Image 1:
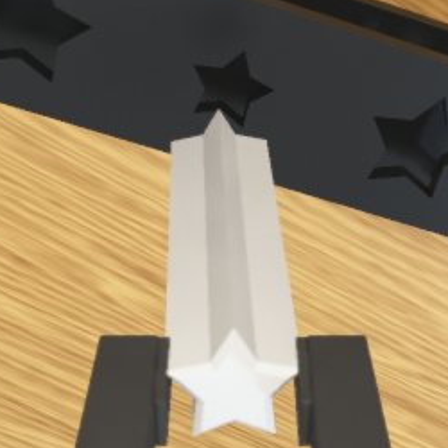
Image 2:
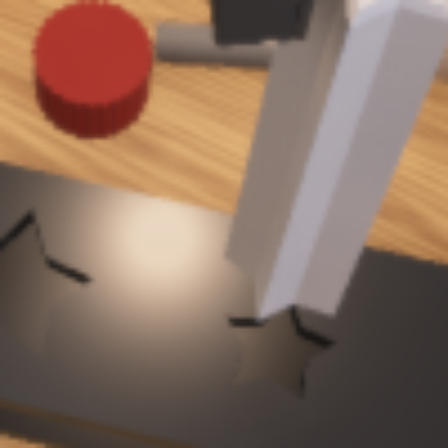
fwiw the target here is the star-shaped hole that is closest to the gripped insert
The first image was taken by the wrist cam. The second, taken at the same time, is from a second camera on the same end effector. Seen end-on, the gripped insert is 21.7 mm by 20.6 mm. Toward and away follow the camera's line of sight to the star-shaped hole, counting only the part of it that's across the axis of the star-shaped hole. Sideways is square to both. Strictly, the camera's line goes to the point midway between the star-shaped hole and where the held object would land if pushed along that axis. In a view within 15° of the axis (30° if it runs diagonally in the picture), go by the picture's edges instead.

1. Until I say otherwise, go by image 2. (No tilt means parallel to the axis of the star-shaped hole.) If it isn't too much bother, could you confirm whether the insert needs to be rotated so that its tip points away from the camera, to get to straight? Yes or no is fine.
Yes

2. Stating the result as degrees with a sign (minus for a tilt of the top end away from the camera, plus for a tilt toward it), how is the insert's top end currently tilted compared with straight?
-5.1°

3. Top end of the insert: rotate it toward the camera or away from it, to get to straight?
Toward

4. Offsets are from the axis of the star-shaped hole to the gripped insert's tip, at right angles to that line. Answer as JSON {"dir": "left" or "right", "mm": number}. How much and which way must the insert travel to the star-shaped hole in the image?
{"dir": "right", "mm": 3.0}

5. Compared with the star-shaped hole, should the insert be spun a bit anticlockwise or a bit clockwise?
clockwise
